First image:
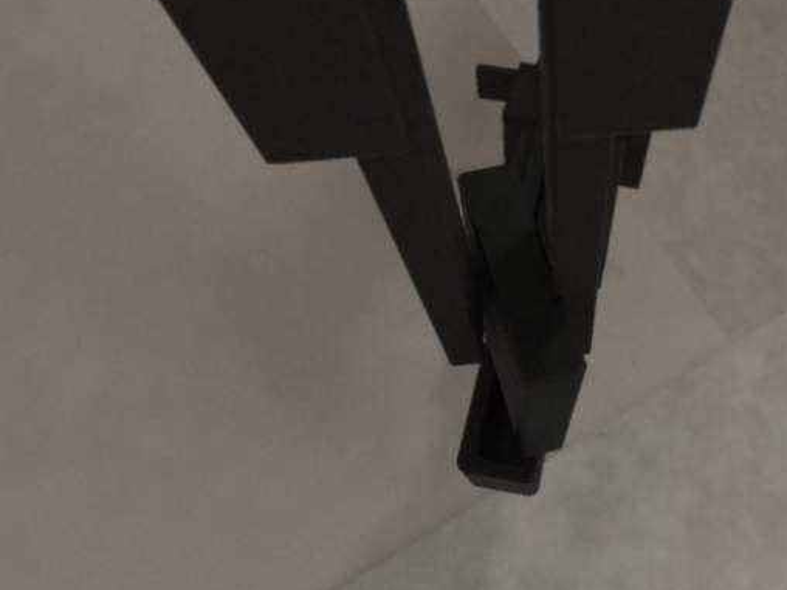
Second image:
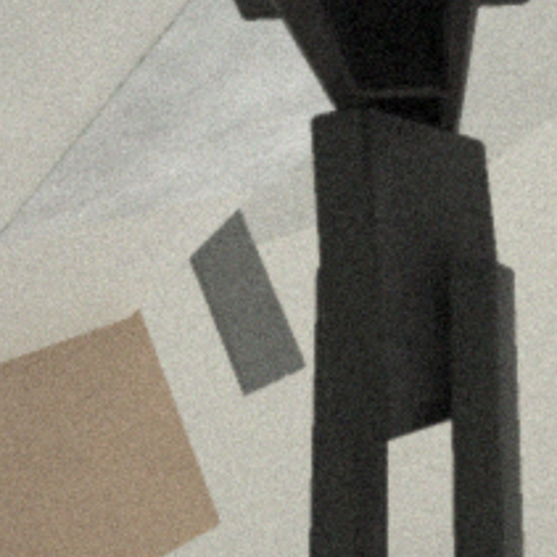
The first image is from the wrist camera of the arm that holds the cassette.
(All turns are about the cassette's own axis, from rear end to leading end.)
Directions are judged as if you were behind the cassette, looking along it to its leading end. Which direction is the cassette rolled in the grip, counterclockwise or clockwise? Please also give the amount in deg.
Counterclockwise, 13°

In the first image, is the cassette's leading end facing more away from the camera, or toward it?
Away

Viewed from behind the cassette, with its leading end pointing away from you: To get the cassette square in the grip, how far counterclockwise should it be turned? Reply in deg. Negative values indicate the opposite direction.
-13
